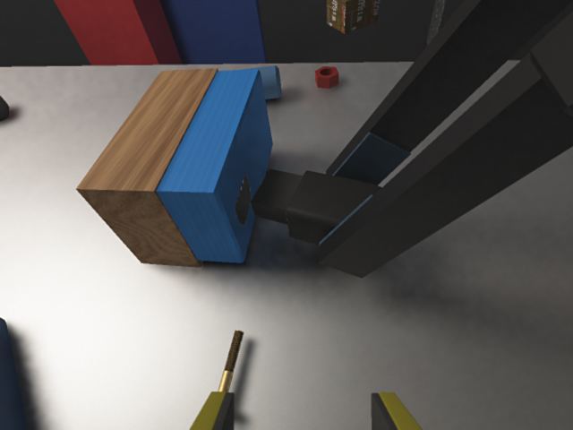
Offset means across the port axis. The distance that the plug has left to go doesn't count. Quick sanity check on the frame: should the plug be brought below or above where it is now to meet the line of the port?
Below
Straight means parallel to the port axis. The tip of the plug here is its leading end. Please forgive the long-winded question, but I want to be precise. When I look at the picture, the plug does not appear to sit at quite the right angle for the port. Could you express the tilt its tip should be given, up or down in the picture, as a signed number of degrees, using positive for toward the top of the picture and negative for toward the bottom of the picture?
-11°
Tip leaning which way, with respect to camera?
Away from the camera.
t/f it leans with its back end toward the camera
true
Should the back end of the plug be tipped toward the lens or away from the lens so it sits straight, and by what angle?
Away from the lens, 9°
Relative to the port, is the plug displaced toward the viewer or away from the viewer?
Away from the viewer
